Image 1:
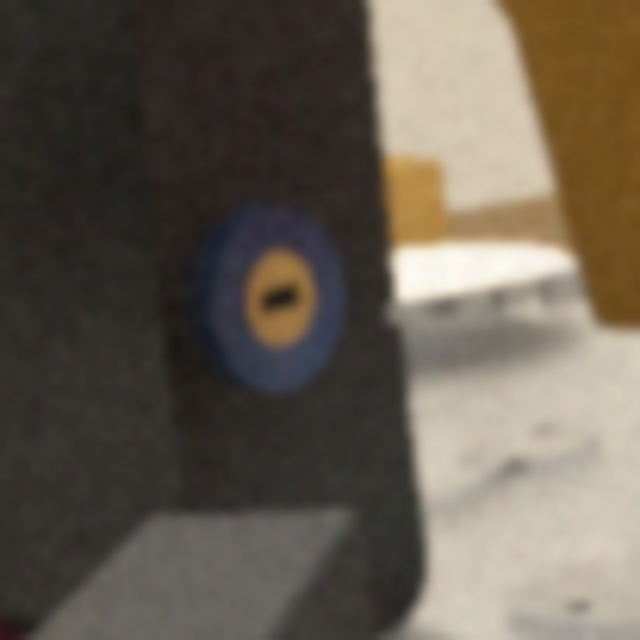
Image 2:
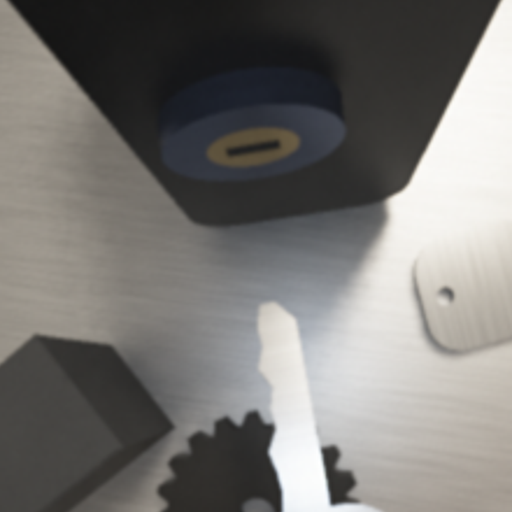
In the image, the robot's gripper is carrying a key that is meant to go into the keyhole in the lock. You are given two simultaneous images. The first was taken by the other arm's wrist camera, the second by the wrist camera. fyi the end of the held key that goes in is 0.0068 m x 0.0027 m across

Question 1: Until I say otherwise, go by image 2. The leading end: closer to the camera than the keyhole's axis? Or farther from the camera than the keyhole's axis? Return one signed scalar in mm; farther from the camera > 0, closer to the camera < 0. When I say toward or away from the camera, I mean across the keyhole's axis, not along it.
0.8
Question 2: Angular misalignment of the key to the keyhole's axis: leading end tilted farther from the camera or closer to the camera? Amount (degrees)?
10.2° farther
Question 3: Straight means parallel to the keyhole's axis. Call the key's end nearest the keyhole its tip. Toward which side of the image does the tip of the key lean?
Left
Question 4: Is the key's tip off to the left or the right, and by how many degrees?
The left, 3.2°
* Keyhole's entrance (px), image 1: (280, 298)
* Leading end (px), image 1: (392, 313)
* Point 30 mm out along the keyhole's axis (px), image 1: (445, 309)
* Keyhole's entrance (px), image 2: (253, 148)
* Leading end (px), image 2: (268, 306)
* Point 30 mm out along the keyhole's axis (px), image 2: (279, 366)
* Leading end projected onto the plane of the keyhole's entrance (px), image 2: (249, 151)
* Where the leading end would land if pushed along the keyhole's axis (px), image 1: (278, 305)
